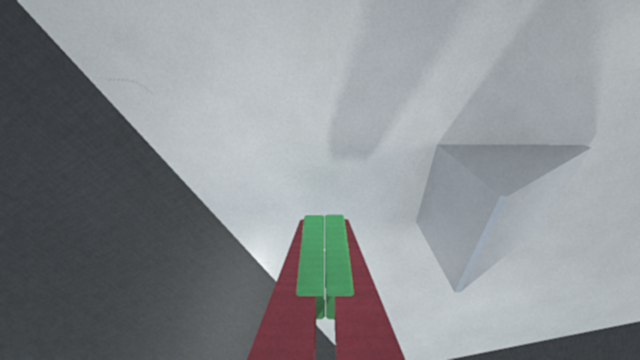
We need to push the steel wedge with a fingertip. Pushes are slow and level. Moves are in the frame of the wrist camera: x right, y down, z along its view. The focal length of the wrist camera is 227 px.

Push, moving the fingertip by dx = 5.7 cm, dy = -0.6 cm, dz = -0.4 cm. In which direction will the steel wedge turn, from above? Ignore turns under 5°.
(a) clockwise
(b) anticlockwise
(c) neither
c

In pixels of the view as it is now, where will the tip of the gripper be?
(472, 212)

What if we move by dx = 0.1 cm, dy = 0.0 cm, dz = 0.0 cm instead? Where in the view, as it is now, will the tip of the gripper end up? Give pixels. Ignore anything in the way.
(325, 225)

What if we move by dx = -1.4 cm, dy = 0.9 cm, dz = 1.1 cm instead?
(292, 240)
